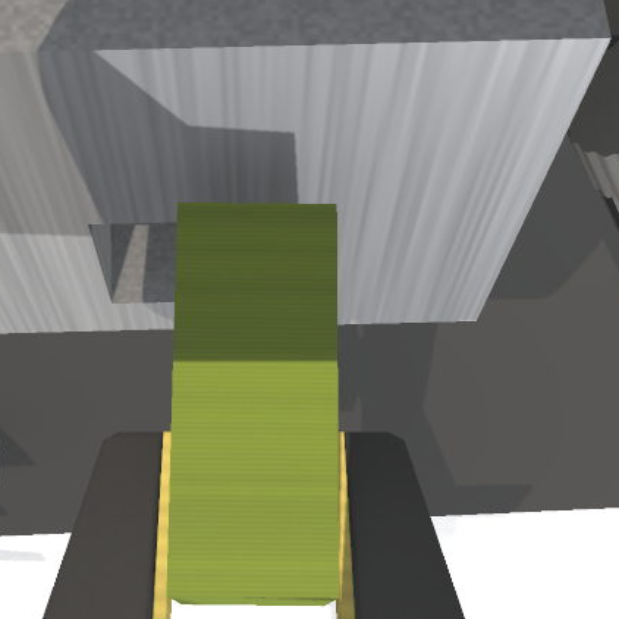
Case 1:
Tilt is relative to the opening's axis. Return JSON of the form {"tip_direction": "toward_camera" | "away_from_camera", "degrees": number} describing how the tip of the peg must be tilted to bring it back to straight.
{"tip_direction": "away_from_camera", "degrees": 9}
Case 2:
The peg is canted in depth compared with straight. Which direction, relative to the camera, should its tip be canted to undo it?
Away from the camera
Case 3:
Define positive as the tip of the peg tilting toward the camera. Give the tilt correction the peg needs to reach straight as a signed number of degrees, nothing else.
-9
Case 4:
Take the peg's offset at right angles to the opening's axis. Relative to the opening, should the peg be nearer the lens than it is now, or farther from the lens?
Farther
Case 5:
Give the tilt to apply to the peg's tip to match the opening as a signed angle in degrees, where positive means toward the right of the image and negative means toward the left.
-2°
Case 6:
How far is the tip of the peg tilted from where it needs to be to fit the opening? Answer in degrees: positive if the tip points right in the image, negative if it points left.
+2°
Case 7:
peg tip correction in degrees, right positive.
-2
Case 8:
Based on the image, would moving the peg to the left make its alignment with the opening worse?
No
